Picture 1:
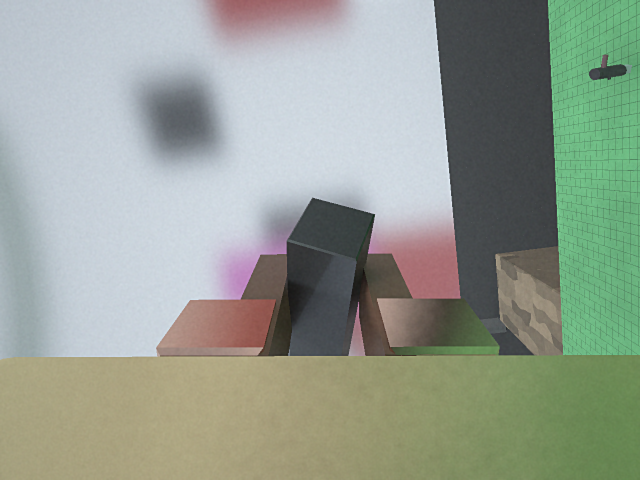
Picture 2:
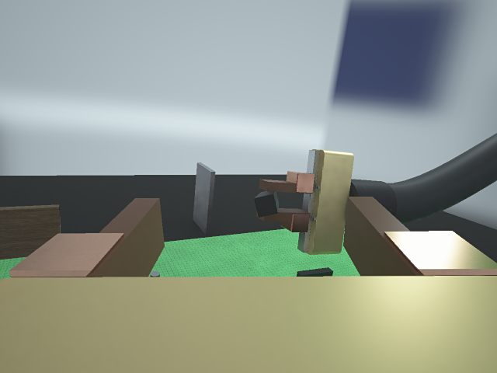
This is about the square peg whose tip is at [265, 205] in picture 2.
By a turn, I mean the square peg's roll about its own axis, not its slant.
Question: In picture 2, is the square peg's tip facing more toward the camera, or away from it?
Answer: toward
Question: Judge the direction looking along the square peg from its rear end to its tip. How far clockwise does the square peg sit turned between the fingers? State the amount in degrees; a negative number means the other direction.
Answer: +20
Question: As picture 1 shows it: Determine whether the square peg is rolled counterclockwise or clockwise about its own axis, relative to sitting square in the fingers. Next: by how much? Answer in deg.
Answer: clockwise, 20 degrees
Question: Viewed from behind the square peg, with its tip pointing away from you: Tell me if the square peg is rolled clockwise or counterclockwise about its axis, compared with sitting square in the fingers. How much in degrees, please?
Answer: clockwise, 20 degrees
